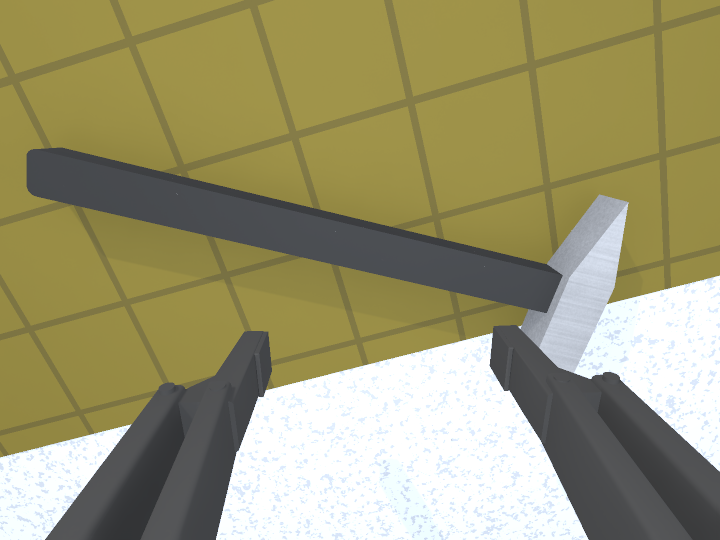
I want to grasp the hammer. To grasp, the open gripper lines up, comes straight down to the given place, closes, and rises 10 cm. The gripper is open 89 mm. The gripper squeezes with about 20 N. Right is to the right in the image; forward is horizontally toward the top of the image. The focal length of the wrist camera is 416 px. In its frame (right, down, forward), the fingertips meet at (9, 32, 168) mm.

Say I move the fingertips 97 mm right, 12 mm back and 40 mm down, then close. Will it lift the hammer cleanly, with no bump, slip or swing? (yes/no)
yes

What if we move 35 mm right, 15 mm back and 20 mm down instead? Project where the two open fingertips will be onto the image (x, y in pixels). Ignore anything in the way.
(356, 356) and (549, 352)

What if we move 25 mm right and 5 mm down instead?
(332, 345) and (547, 340)

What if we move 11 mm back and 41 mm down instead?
(287, 330) and (463, 326)
